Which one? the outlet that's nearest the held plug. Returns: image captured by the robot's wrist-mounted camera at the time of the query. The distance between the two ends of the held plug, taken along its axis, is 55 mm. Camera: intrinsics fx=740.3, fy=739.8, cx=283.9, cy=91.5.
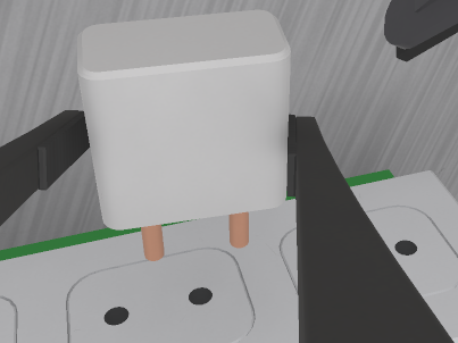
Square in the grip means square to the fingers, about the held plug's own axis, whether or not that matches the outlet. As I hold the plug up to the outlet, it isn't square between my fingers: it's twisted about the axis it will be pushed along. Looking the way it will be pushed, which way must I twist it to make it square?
Clockwise

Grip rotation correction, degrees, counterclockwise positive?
-14°

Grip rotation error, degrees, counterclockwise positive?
+14°

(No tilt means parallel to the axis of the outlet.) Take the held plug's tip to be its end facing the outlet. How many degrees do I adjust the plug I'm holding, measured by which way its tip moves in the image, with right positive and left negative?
2°

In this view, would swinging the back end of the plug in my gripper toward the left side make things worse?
No

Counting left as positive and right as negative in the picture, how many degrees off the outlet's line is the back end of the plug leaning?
-2°

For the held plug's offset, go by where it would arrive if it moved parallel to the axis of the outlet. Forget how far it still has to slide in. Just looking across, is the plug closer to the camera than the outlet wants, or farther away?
farther away

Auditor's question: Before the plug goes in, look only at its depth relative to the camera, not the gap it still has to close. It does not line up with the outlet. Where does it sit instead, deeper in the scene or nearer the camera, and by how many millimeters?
Deeper in the scene, 3 mm

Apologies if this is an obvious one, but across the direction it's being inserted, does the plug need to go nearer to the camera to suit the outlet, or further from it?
nearer

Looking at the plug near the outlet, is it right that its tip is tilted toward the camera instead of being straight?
No

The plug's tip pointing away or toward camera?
away

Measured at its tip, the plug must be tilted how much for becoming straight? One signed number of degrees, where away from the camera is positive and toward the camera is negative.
-7°

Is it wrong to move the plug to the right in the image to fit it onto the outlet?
Yes

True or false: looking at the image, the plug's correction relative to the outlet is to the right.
False

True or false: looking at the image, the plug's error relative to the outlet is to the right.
True

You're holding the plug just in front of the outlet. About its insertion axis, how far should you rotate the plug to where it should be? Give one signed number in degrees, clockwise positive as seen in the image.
-4°

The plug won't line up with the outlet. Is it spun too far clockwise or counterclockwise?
It's spun 4° too far clockwise.
